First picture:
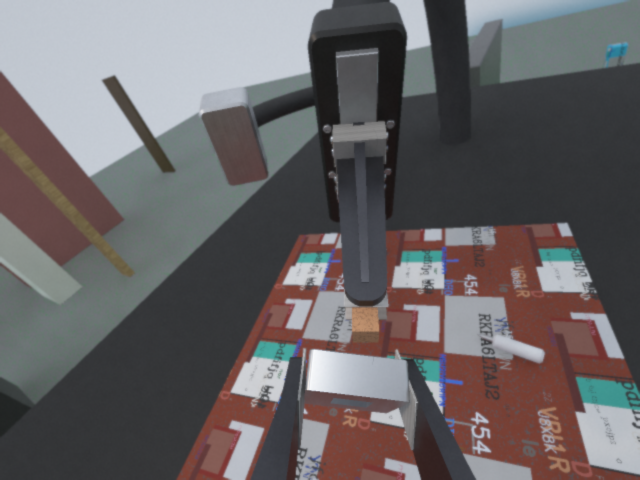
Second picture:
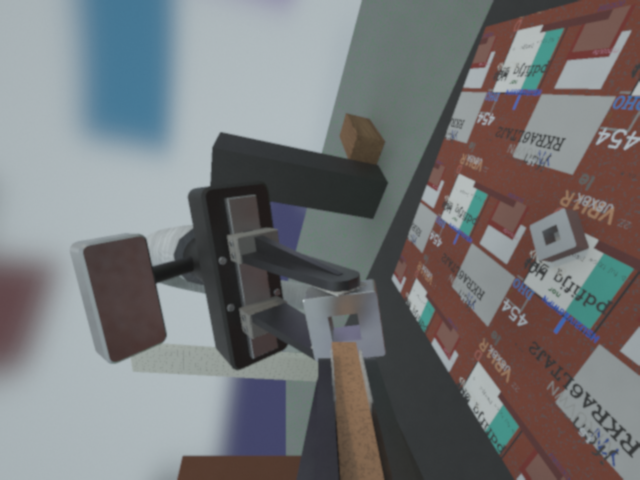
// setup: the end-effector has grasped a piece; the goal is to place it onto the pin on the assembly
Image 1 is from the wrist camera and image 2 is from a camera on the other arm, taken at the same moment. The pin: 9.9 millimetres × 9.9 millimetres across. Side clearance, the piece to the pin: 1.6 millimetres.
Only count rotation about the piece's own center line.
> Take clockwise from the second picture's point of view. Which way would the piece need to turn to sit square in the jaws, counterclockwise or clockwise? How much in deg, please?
Clockwise, 4 degrees
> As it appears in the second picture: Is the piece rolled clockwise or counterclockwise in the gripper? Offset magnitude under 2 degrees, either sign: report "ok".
Counterclockwise
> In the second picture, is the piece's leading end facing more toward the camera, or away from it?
Toward
